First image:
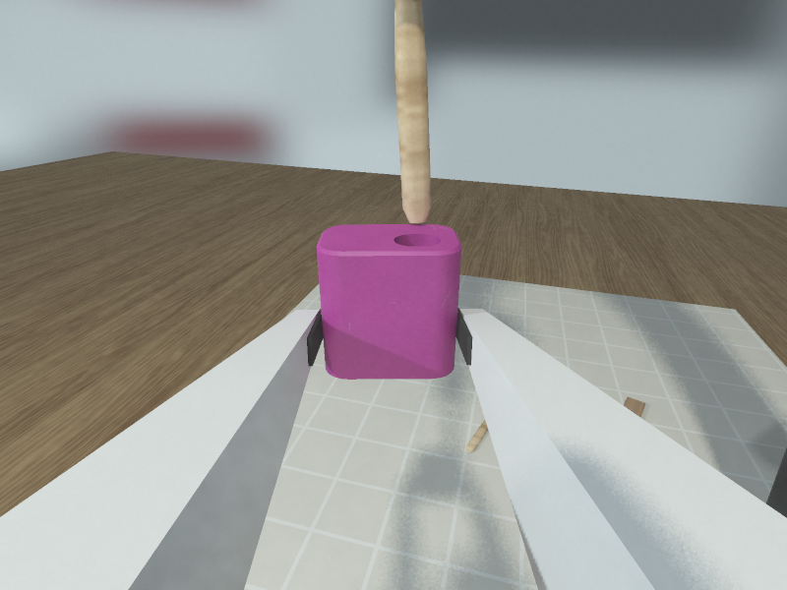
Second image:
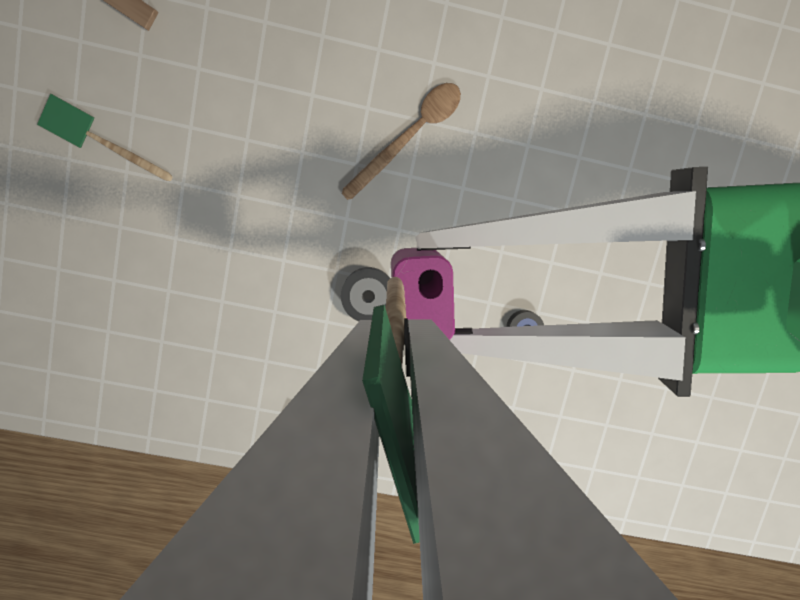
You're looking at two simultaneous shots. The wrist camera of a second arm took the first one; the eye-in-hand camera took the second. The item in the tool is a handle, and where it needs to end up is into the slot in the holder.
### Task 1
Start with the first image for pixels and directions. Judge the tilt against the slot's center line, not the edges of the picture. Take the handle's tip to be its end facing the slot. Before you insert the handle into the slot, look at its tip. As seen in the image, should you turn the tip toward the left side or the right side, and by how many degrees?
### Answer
The left side, 4 degrees
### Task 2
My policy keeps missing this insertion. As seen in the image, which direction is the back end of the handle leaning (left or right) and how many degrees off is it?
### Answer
Left, 4 degrees
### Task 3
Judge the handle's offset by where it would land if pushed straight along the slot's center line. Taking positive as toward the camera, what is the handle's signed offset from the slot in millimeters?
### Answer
-13.9 mm
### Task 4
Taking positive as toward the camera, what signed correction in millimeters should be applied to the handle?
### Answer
+13.9 mm
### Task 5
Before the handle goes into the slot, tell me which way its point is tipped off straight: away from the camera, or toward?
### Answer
Toward
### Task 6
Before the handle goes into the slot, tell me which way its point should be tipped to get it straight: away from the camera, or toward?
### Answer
Away
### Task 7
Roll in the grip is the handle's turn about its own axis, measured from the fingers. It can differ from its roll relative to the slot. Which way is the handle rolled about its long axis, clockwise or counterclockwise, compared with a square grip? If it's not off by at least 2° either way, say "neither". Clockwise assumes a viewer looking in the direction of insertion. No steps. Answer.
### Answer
Counterclockwise
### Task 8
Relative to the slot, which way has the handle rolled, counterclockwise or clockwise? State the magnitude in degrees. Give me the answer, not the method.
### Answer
12° counterclockwise
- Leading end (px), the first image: (417, 221)
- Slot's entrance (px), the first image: (417, 240)
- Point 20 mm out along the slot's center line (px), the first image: (418, 160)
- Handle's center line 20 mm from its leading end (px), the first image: (414, 148)
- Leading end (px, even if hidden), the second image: (395, 284)
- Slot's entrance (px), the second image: (430, 284)
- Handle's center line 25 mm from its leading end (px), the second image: (395, 301)
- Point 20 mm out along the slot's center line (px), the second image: (436, 293)
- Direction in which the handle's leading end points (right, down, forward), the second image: [-0.01, -0.27, 0.96]
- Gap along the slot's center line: 0.9 mm
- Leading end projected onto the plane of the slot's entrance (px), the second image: (395, 284)
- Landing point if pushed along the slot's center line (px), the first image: (417, 224)
